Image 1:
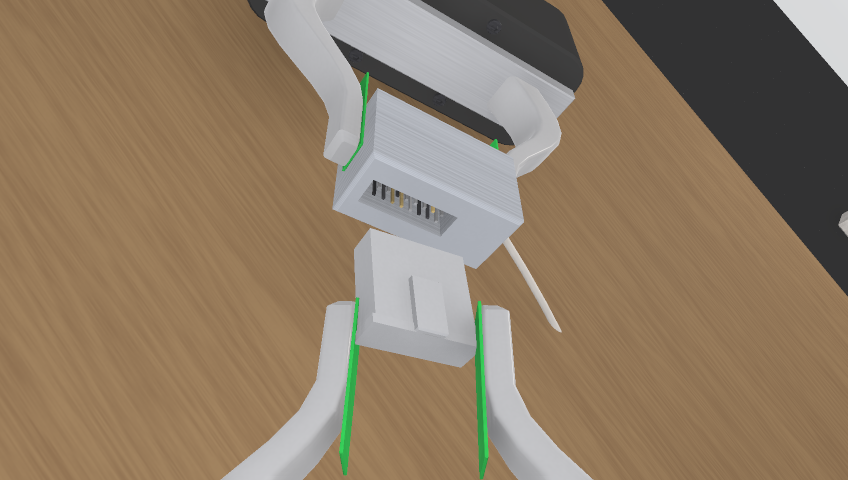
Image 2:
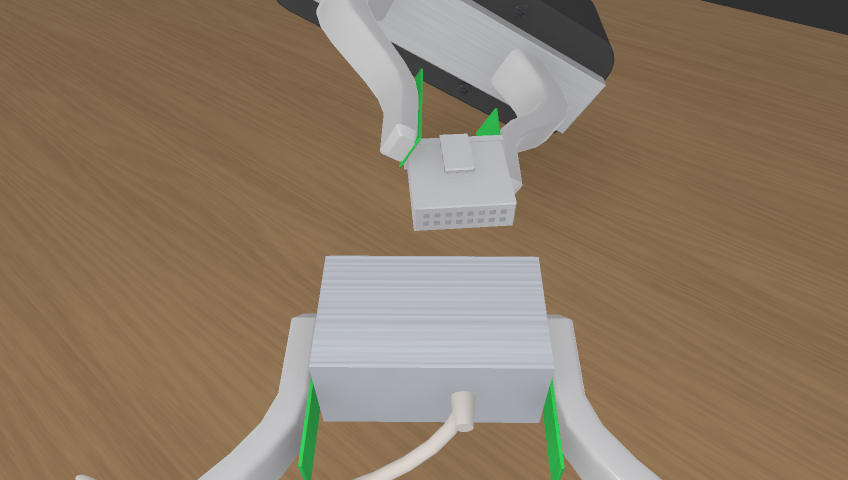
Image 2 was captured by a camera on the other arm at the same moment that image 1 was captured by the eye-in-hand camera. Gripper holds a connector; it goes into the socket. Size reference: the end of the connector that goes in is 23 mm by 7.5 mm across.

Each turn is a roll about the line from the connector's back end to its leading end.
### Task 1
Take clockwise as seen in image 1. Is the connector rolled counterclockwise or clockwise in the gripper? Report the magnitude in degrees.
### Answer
clockwise, 30°
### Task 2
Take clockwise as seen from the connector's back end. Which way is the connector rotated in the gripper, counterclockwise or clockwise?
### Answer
clockwise
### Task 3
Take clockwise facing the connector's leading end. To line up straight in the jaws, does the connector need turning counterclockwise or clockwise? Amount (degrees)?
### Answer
clockwise, 30°
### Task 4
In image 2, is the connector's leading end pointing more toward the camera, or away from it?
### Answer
toward
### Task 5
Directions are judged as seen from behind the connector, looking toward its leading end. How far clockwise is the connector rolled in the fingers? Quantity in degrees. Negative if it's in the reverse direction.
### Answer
30
